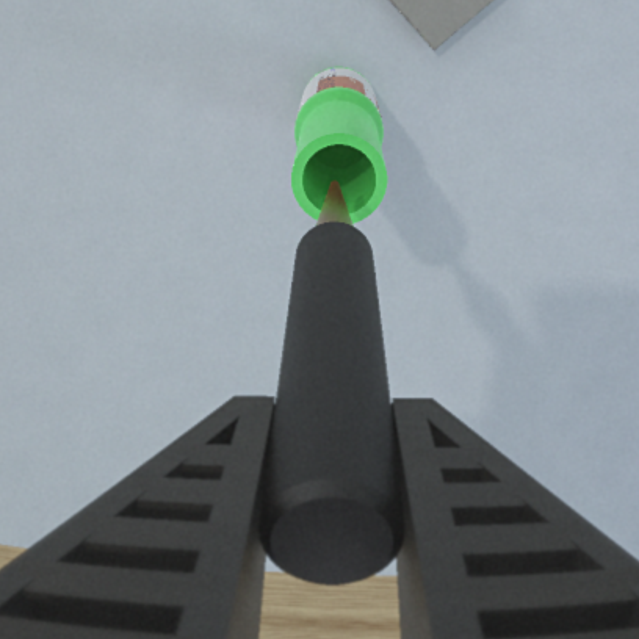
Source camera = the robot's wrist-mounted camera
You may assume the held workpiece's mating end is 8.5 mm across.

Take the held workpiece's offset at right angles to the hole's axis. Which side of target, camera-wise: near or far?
Near.
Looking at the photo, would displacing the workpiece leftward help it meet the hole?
No
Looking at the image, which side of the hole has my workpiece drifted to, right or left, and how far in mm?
Left, 0.9 mm
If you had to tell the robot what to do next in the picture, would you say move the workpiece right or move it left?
I'd say move it right.
